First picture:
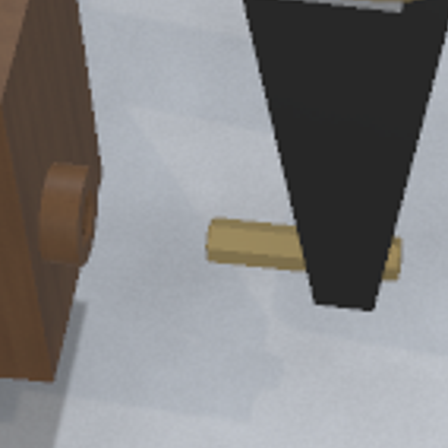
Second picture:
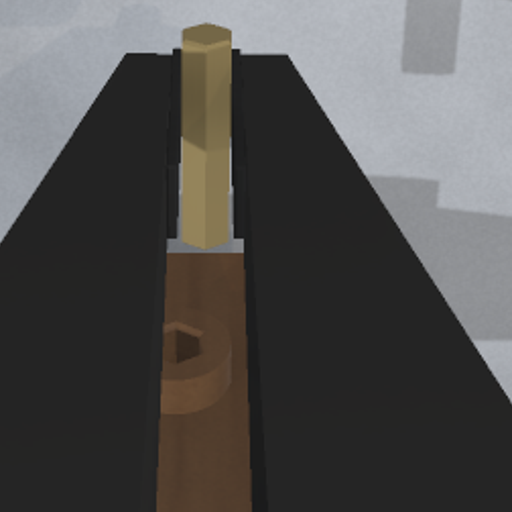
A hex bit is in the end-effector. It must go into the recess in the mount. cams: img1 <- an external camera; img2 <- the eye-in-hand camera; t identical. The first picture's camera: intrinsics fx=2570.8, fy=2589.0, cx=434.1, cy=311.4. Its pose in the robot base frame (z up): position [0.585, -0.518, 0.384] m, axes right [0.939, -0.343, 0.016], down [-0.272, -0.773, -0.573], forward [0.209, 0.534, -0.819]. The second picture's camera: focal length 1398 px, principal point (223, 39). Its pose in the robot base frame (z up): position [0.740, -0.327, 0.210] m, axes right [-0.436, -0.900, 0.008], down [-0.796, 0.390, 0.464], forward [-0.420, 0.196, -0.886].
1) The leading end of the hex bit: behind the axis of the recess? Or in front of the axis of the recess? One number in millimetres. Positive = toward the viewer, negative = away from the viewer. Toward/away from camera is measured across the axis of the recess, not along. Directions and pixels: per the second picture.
3
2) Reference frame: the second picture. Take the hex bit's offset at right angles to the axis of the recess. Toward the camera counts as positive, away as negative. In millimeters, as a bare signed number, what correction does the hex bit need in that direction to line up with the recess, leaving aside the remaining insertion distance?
-3
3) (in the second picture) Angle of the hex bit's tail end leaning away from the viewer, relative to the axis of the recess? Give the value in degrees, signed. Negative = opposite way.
0.2
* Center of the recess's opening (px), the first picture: (87, 216)
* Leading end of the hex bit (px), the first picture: (208, 239)
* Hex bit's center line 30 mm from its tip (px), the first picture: (395, 259)
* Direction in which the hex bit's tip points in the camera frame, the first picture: [-0.99, -0.11, 0.05]
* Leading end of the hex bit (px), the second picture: (204, 236)
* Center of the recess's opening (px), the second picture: (175, 342)
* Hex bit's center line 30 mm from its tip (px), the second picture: (206, 40)
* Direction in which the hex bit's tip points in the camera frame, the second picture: [-0.01, 0.89, 0.46]
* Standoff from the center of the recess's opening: 21 mm
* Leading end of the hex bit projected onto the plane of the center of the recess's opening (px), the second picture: (204, 355)
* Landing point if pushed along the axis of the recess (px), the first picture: (81, 226)
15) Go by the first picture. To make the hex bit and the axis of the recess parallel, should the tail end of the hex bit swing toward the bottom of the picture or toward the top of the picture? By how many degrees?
Up, 0.3°
